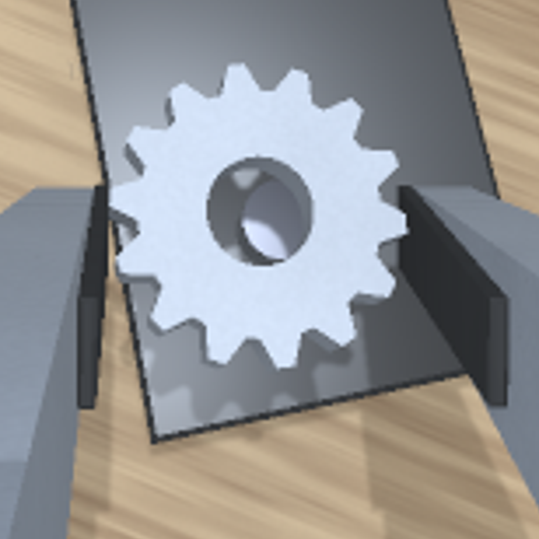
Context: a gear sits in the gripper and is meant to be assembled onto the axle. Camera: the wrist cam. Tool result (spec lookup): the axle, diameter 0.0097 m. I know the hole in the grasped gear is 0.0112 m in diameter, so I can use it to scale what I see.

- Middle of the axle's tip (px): [282, 218]
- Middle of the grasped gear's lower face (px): [251, 221]
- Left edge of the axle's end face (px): [243, 218]
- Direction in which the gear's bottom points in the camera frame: [-0.09, 0.37, 0.92]
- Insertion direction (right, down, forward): [-0.03, 0.31, 0.95]
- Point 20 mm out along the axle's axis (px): [297, 201]
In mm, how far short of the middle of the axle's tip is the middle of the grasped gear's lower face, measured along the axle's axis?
Hard to tell from nearly end-on: roughly 16 to 35 mm. A side view would settle it.
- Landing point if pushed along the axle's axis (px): [238, 239]
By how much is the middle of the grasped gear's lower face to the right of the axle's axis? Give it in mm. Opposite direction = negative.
-5.5
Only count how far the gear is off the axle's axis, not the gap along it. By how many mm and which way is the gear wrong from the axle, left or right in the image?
5.5 mm left
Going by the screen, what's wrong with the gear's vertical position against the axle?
It's low
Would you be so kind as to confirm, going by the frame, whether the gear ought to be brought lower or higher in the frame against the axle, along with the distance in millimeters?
Higher, 2.6 mm
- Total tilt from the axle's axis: 5°
